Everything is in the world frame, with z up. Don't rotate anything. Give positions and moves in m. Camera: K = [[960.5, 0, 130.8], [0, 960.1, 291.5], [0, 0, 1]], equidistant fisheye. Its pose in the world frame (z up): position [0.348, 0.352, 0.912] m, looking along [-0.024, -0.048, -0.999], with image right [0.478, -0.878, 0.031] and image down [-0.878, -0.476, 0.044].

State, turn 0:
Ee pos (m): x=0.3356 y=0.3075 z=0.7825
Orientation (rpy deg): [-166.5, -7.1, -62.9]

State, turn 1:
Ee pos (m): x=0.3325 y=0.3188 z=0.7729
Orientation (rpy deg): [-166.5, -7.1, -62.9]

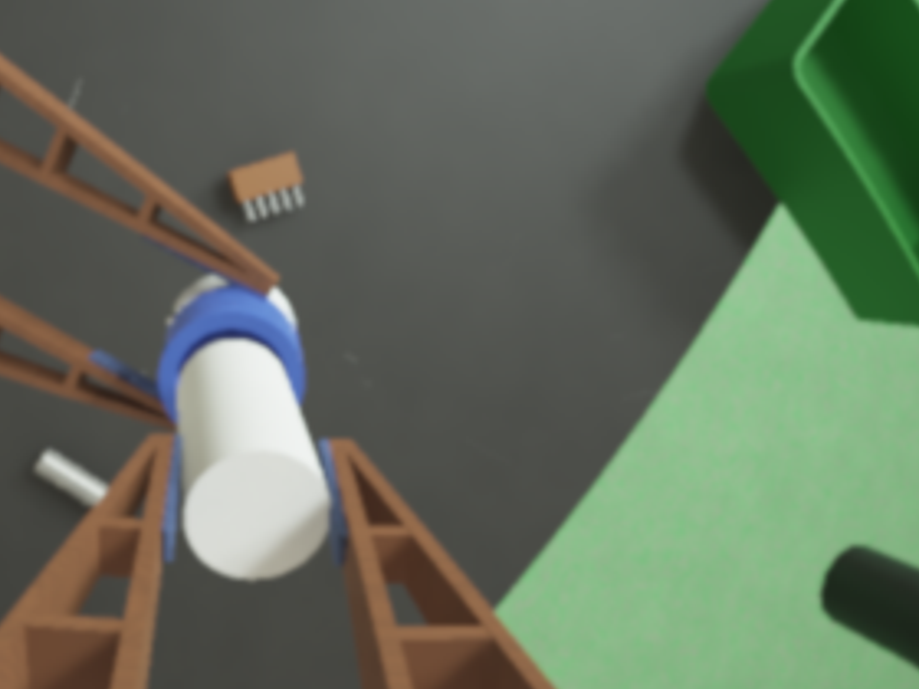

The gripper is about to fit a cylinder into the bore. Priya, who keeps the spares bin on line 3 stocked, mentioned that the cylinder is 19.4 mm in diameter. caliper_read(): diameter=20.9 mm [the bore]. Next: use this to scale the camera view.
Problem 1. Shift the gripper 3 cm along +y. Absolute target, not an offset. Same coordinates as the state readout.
x=0.3325 y=0.3488 z=0.7729
